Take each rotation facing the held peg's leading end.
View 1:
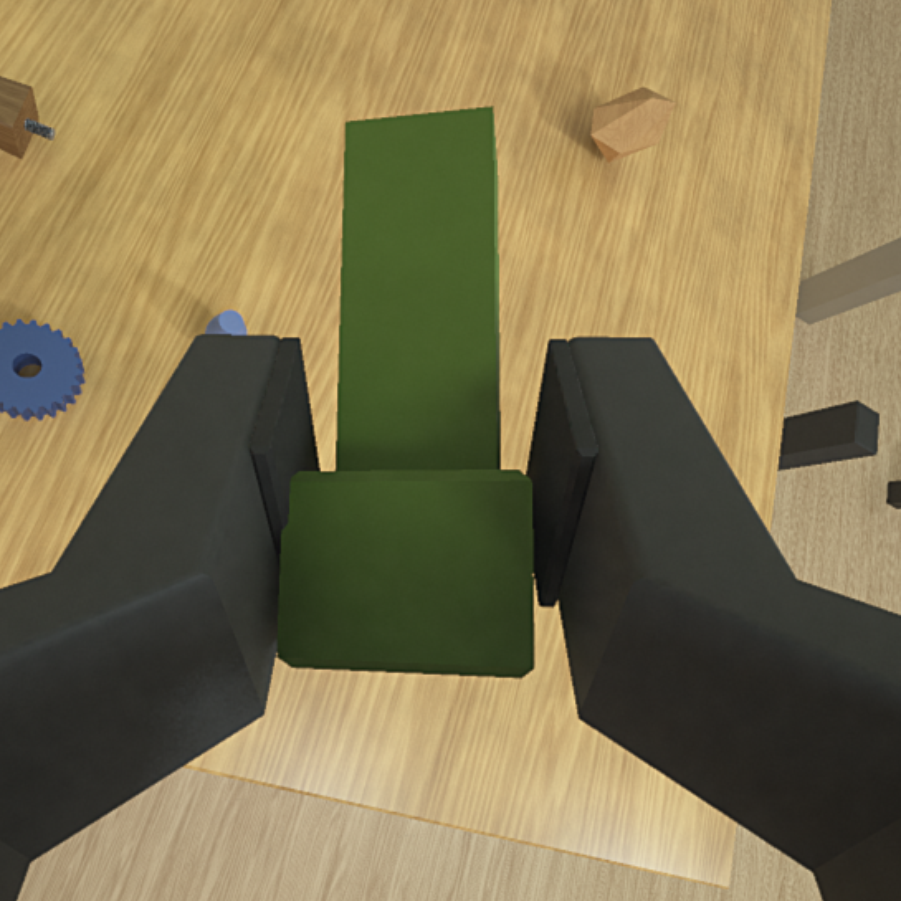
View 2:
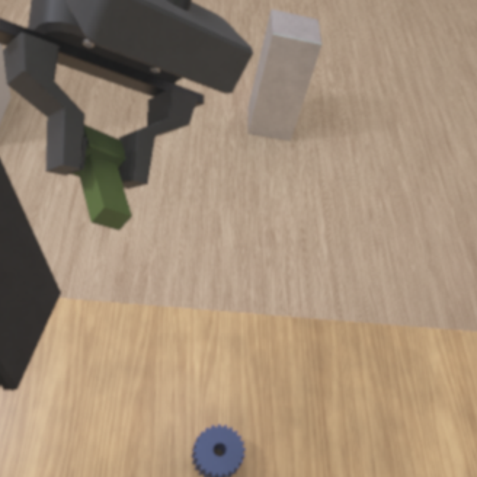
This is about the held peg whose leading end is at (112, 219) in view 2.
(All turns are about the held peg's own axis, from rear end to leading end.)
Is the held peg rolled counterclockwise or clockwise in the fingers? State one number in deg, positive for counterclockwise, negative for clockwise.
-9
